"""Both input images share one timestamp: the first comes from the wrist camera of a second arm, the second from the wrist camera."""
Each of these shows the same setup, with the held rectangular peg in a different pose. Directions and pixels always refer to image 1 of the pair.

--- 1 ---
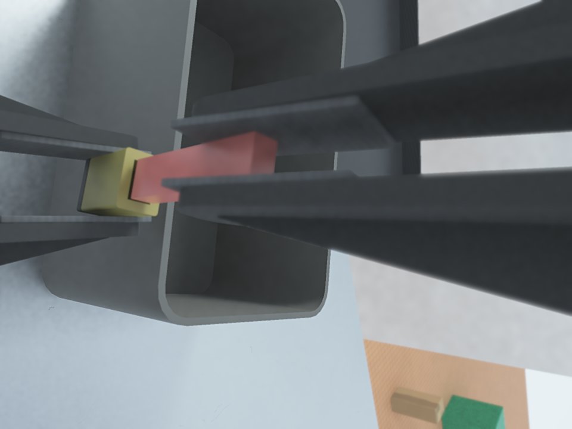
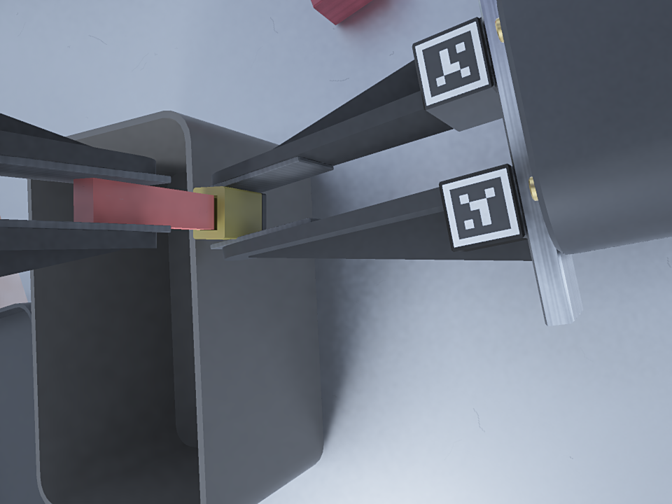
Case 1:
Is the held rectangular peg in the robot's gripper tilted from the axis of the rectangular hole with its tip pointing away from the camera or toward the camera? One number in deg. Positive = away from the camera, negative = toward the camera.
0

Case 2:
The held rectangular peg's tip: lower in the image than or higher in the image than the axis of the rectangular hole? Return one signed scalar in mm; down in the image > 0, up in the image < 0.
0.0

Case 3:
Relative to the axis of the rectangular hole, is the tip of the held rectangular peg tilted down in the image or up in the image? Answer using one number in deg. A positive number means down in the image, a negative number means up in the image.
0

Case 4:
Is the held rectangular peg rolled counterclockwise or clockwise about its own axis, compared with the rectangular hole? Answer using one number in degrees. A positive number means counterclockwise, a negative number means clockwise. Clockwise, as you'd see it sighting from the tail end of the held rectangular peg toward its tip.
0
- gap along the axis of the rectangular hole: 1.5 mm

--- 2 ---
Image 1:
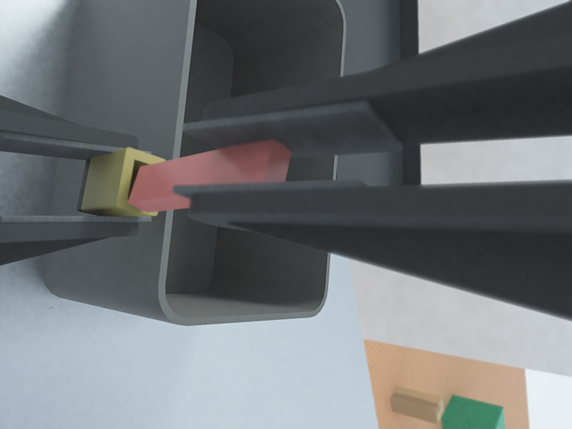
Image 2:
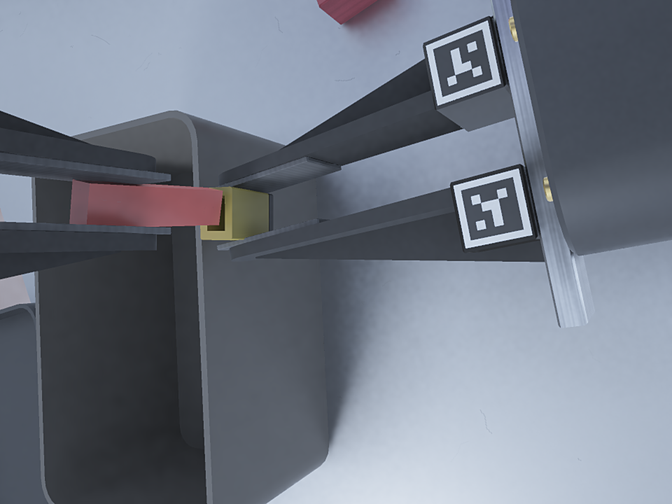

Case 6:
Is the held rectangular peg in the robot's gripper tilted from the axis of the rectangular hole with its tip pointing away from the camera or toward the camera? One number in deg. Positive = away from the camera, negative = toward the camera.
-7

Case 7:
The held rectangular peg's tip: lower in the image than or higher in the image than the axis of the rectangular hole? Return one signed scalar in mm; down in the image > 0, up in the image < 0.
1.9

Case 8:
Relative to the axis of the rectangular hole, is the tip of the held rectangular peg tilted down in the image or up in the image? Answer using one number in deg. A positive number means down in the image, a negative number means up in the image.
1

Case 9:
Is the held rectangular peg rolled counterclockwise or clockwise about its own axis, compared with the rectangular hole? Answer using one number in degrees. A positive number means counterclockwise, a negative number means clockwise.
-11
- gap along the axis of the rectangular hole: 1.4 mm

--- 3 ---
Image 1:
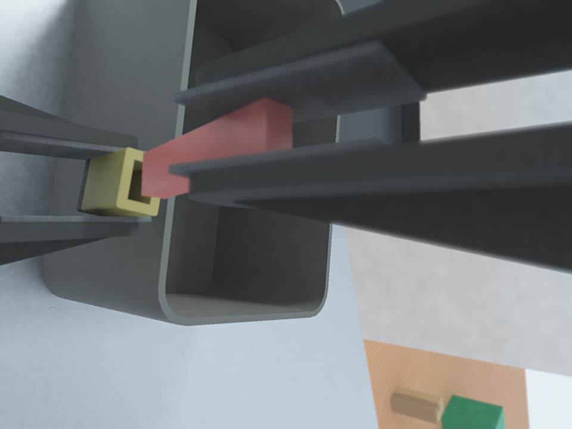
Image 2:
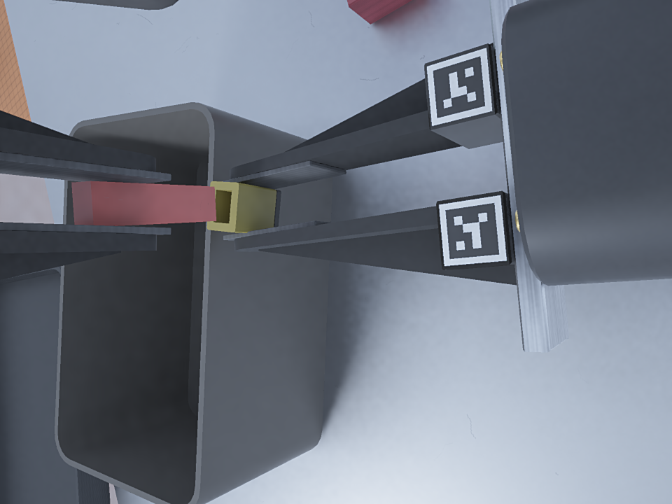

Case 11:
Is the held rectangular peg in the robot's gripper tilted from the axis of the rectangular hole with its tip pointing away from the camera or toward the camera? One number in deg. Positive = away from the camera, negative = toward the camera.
1

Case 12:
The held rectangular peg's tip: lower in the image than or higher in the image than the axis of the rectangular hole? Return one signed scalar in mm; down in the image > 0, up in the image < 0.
-0.9

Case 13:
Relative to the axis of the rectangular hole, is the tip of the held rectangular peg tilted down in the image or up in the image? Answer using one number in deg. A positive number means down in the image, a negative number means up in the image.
5

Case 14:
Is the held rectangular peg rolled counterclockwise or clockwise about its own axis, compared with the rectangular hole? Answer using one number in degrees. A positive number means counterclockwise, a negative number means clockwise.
6
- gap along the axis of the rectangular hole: 9.9 mm
